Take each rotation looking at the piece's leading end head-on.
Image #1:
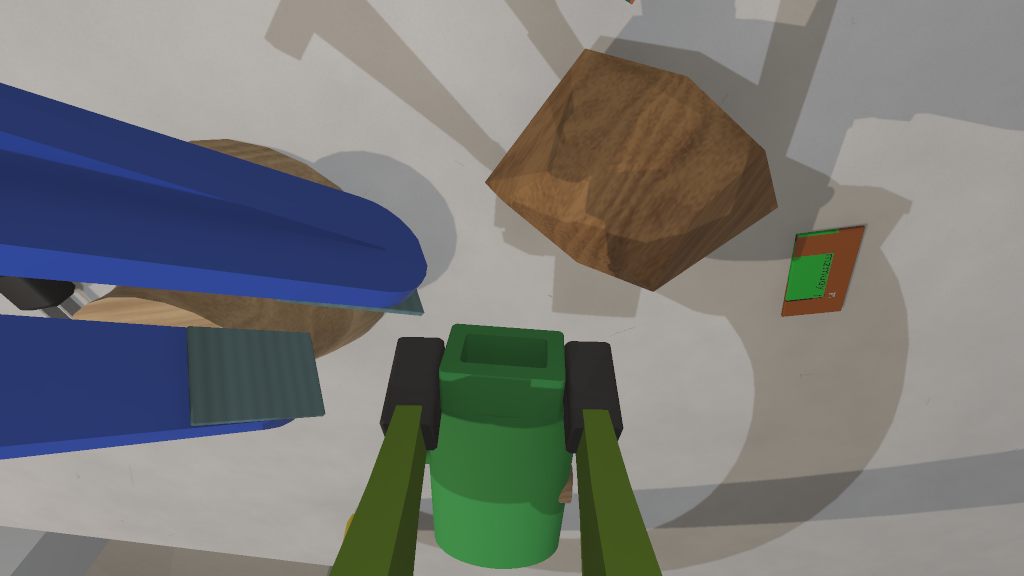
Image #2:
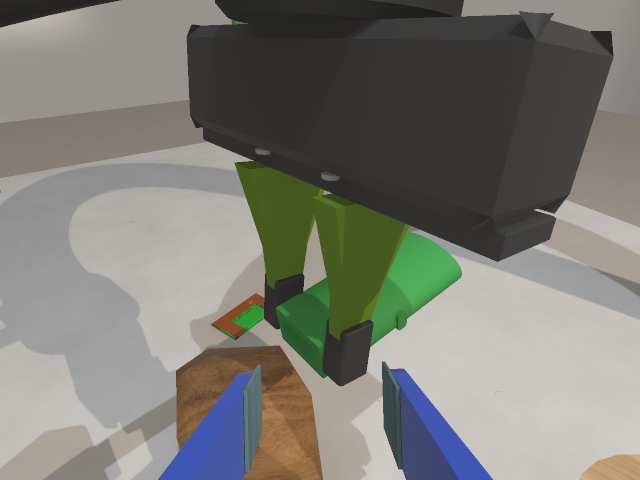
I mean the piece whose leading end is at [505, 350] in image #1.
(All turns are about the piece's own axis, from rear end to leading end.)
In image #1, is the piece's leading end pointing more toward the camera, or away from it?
toward
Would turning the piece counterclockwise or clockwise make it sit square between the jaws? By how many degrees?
counterclockwise, 4°
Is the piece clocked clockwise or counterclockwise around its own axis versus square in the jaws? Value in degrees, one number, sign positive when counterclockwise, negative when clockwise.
-4
